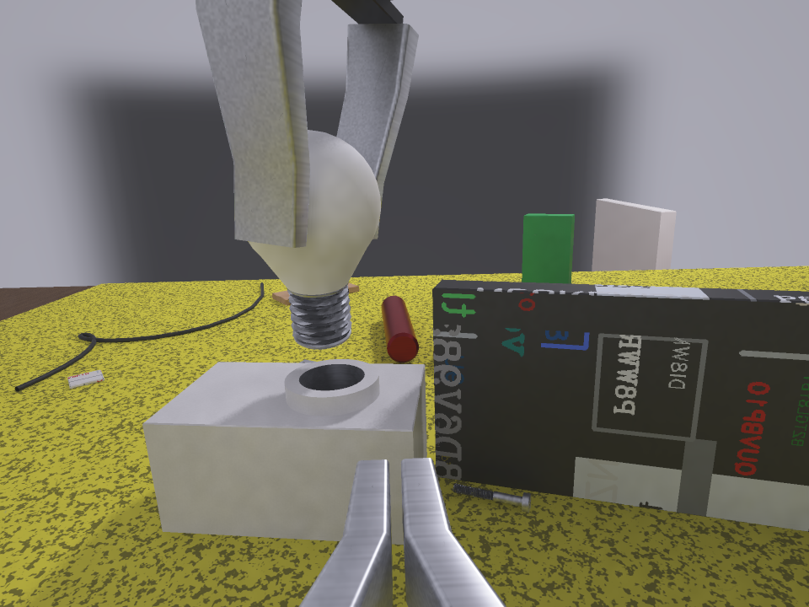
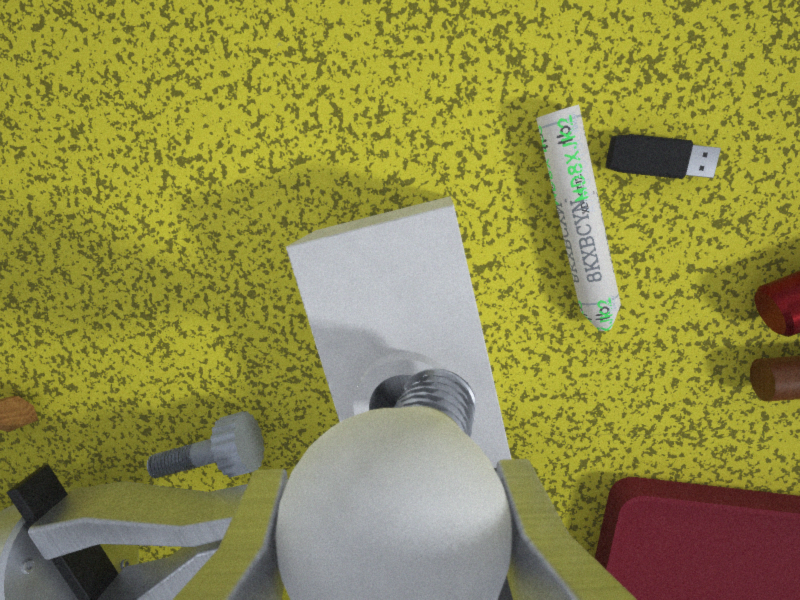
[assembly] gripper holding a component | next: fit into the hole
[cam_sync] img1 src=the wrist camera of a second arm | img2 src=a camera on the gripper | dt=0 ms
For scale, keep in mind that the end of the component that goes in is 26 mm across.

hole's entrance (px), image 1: [332, 376]
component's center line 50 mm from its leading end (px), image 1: [312, 225]
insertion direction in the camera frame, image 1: [0.03, 0.96, 0.26]
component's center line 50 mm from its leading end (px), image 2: [402, 501]

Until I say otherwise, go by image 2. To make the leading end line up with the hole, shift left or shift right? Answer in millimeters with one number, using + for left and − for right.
+11.7

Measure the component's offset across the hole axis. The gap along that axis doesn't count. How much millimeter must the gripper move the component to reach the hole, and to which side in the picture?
11.7 mm to the left

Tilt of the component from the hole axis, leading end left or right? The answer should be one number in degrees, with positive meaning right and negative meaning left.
+10

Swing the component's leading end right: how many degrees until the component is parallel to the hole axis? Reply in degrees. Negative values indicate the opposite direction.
-10
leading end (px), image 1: [322, 335]
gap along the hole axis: 13.2 mm
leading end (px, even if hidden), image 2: [439, 400]
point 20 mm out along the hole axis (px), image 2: [402, 436]
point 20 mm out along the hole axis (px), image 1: [328, 330]
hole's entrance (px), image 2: [405, 408]
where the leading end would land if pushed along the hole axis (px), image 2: [439, 384]

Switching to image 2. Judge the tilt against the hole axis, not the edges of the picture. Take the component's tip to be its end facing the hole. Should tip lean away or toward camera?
away
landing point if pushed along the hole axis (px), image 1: [325, 363]

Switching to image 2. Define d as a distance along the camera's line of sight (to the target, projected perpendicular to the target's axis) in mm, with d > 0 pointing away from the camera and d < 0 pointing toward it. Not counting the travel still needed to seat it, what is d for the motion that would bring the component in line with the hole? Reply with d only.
10.7

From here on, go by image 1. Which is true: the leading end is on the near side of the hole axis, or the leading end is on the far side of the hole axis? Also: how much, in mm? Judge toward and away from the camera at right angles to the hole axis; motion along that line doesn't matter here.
far side, 15.7 mm

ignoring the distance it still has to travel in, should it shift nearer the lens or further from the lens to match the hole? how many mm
nearer the lens, 15.7 mm
